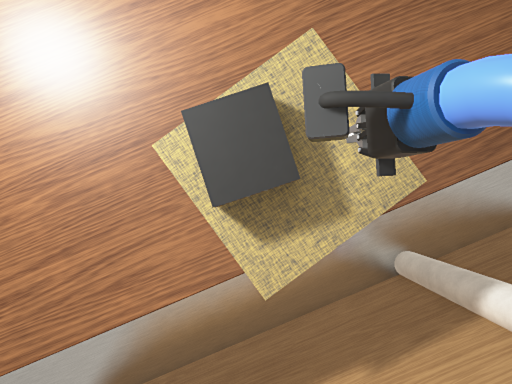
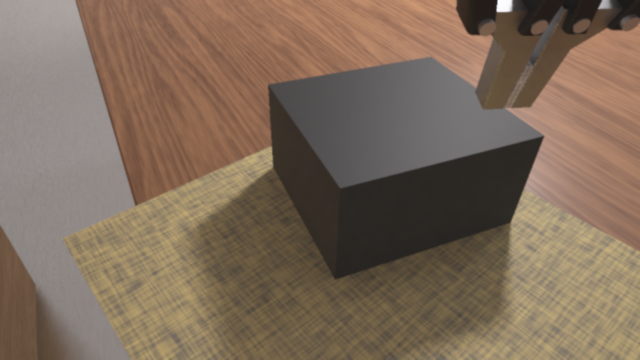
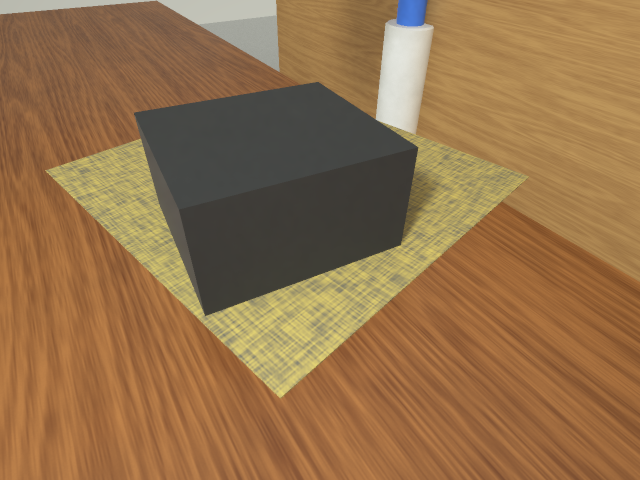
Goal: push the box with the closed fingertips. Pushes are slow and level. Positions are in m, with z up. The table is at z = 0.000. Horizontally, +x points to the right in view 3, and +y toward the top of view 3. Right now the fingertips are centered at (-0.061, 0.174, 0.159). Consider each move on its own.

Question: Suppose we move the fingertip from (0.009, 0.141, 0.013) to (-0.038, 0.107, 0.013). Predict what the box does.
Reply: It slides, and turns counterclockwise by about 20° (seen from above).

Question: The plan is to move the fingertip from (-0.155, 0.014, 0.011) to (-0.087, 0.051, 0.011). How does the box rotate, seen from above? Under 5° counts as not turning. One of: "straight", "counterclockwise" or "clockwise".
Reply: clockwise

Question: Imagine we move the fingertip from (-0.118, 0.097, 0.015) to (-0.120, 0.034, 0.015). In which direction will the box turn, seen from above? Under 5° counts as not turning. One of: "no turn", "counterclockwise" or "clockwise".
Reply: counterclockwise

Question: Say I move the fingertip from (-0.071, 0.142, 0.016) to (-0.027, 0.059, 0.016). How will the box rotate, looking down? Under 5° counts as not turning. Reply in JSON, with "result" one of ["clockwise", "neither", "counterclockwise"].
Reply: {"result": "clockwise"}

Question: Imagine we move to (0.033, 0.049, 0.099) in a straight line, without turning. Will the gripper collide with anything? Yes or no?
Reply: No
